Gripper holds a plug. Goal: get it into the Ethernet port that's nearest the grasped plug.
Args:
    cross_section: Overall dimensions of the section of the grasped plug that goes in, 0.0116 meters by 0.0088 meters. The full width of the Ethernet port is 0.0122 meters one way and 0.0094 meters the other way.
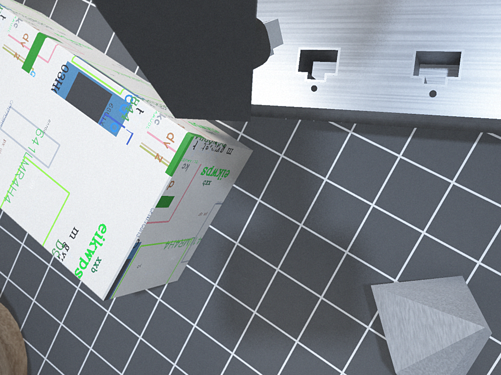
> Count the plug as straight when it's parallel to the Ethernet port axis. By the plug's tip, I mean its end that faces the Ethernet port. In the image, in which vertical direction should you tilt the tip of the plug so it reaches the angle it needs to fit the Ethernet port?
Down
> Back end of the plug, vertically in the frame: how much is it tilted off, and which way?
25°, down
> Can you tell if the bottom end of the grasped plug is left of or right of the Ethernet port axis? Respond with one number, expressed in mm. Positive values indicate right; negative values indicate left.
-9
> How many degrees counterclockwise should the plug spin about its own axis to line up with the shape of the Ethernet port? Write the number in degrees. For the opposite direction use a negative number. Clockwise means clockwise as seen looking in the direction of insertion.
-12
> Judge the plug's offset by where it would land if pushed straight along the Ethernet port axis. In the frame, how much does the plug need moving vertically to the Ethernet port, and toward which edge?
1 mm, toward the bottom edge
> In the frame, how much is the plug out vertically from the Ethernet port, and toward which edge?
1 mm, toward the top edge
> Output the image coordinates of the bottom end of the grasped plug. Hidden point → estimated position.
(261, 35)
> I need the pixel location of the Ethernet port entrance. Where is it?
(317, 61)
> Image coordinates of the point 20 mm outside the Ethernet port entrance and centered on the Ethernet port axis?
(298, 42)
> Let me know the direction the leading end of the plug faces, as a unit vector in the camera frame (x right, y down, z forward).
[0.39, -0.40, 0.83]
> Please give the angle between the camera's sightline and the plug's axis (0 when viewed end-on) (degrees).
24
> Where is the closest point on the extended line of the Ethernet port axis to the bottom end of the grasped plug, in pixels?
(291, 35)
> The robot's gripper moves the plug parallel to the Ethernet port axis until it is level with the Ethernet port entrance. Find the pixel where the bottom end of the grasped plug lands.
(291, 60)
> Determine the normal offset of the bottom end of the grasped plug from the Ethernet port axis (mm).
9
